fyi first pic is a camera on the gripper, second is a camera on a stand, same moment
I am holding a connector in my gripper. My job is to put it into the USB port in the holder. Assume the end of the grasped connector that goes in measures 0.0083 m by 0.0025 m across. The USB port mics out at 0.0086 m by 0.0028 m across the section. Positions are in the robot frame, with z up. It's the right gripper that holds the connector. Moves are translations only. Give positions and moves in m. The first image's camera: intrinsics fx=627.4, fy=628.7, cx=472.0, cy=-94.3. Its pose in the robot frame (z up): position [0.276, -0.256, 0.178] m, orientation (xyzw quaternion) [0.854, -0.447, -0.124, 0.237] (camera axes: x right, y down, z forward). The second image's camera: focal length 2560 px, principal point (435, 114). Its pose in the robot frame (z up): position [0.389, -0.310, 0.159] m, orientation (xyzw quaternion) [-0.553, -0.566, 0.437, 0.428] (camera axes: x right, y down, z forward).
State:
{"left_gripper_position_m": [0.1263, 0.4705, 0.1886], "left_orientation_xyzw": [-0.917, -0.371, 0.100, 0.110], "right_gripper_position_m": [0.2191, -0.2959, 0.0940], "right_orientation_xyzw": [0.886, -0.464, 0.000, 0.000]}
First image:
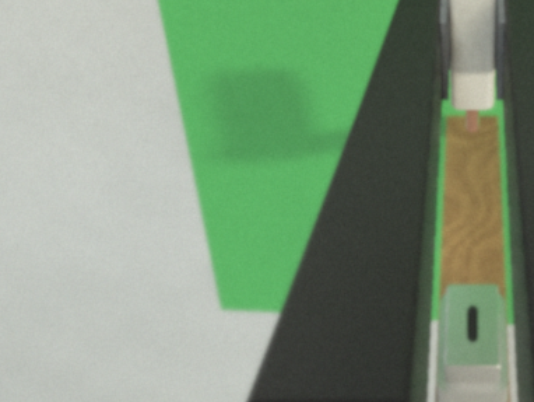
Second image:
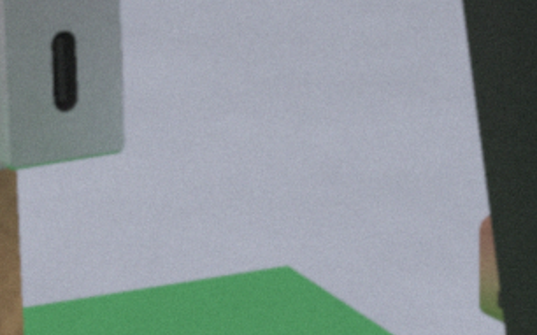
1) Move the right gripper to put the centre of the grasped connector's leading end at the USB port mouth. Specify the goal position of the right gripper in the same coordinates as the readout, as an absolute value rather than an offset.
[0.1564, -0.3395, 0.0940]
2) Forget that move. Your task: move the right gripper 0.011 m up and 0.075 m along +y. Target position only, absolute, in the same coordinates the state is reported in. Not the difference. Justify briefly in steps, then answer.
Now at [0.2191, -0.2959, 0.0940]
Move by [0.0000, 0.0750, 0.0110]
x: 0.2191 + 0.0000 = 0.2191
y: -0.2959 + 0.0750 = -0.2209
z: 0.0940 + 0.0110 = 0.1050
So: [0.2191, -0.2209, 0.1050]
